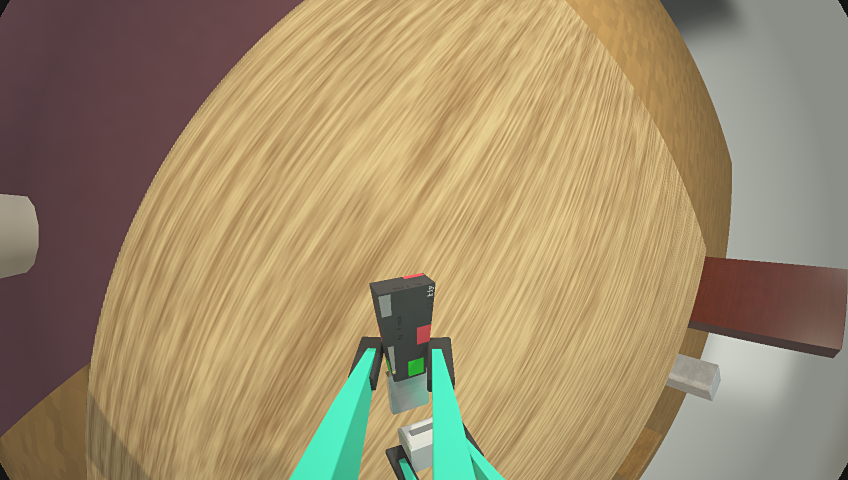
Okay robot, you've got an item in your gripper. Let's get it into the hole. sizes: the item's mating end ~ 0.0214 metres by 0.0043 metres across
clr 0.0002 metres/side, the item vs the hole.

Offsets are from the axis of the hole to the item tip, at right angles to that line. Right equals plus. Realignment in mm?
9 mm
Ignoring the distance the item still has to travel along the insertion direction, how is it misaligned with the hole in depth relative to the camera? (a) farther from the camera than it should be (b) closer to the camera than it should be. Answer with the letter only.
b
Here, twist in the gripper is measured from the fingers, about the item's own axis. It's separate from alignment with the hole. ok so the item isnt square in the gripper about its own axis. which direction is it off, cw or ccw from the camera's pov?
ccw
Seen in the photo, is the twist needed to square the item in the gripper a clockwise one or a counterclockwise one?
It's a clockwise twist.
